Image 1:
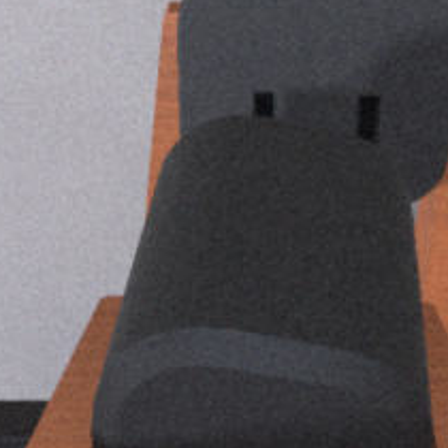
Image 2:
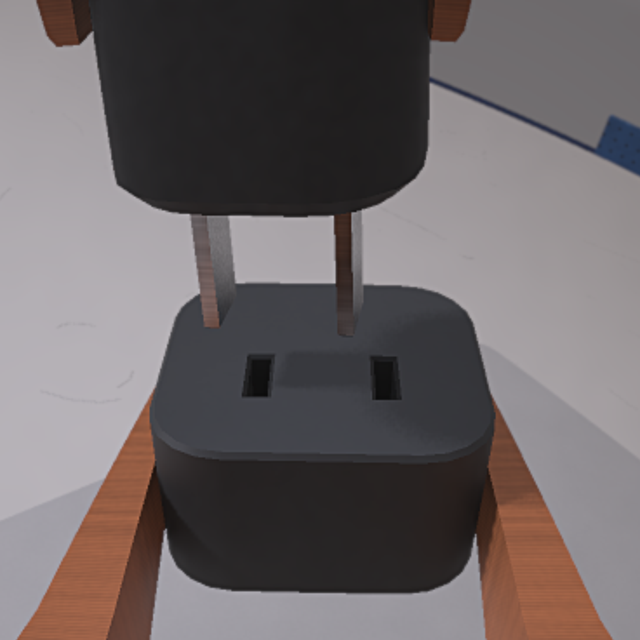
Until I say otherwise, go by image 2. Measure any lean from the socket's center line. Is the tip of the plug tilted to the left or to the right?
The tip is tilted to the right.

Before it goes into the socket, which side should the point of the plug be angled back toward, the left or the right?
It should be angled back toward the left.

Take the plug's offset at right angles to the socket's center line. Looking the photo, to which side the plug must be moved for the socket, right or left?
Right

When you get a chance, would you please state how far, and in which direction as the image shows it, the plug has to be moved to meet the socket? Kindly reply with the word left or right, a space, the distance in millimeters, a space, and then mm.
right 4 mm

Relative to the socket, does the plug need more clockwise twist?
No.

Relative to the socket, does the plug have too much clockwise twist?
Yes.

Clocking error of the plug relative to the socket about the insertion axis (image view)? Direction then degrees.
CW 9 deg

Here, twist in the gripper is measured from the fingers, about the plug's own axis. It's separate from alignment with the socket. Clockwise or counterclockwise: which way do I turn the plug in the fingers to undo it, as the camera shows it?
counterclockwise

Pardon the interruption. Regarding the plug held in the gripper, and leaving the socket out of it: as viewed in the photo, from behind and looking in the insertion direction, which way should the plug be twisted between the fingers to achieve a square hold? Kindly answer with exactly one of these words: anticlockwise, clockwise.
anticlockwise
